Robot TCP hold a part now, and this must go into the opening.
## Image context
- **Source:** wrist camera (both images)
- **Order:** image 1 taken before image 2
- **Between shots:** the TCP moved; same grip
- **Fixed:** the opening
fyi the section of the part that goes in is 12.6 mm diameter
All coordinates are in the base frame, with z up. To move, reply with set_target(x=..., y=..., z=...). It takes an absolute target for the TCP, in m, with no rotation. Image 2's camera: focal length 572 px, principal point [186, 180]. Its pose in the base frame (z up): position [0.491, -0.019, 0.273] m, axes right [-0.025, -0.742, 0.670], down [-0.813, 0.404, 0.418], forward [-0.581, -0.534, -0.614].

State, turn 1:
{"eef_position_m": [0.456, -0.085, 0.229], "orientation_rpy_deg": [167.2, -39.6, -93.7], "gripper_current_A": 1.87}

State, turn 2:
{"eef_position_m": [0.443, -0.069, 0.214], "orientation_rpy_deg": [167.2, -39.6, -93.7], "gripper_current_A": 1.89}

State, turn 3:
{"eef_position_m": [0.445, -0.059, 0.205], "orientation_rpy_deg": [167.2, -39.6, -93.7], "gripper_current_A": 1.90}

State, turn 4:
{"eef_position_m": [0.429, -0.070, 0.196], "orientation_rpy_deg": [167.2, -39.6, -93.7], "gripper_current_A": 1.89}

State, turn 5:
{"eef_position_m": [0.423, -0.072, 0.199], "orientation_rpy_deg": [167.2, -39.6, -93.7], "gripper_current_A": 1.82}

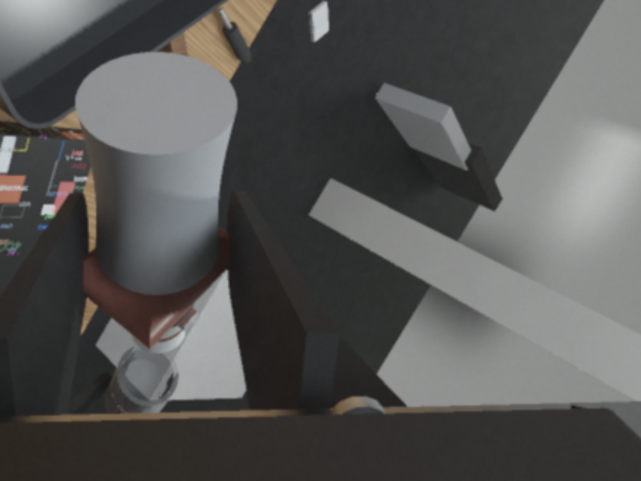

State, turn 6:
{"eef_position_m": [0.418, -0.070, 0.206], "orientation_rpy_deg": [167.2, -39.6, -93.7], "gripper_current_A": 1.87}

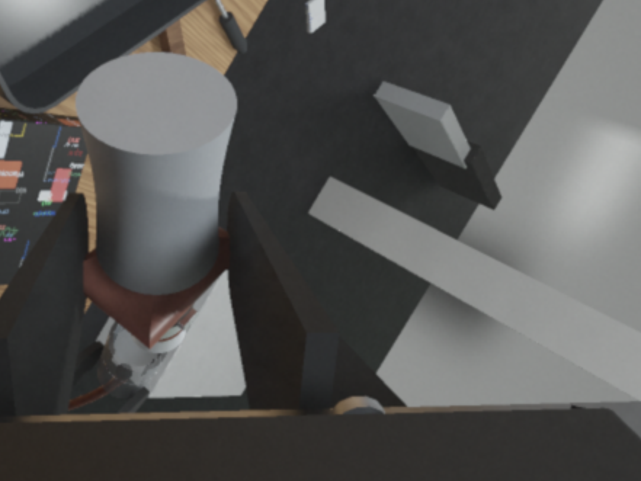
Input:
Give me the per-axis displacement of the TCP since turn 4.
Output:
[-0.011, 0.000, 0.010]
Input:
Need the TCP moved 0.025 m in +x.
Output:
set_target(x=0.443, y=-0.070, z=0.206)
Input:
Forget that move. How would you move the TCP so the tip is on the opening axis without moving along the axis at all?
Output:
set_target(x=0.420, y=-0.072, z=0.202)
